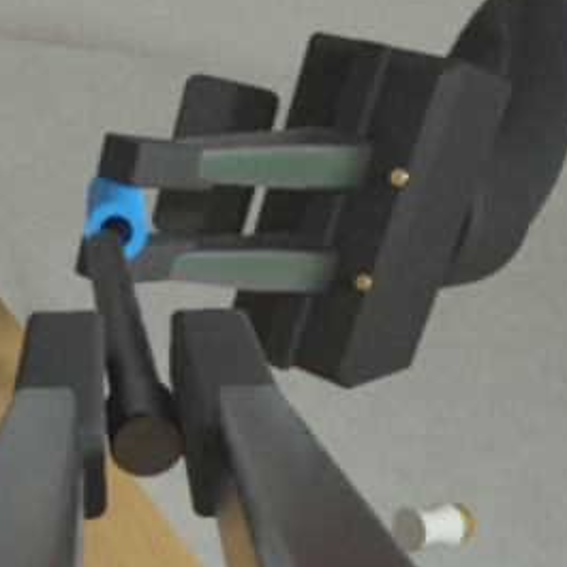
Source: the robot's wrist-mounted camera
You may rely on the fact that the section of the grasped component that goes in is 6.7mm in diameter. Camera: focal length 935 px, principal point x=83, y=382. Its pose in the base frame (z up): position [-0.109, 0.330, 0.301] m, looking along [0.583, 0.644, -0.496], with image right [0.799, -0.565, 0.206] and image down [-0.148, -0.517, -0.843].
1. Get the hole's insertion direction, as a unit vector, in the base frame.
[0.60, 0.79, -0.11]
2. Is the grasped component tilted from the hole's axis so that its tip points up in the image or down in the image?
up
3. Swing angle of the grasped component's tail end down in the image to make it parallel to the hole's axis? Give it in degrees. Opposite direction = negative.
-3
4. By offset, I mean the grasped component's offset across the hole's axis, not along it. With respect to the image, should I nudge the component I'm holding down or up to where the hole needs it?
down
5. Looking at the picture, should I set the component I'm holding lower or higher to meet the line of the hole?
lower
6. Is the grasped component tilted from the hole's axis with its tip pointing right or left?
left
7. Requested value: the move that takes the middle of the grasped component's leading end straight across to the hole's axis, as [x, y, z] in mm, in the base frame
[2.7, -2.6, -4.2]
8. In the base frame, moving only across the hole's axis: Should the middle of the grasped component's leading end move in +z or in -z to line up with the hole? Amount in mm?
4 mm -z
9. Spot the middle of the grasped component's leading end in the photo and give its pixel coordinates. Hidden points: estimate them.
x=104, y=245
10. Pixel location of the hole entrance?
x=116, y=232
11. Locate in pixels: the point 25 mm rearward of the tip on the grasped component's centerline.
x=114, y=294
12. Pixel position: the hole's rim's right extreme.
x=133, y=232
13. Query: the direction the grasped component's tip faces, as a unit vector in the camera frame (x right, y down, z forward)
[-0.05, -0.44, 0.90]
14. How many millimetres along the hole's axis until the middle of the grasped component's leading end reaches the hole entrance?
Can't tell exactly when looking along the axis: probably 16 to 37 mm. A look from the side would settle it.
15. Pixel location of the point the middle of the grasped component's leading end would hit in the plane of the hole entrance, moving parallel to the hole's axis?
x=103, y=209
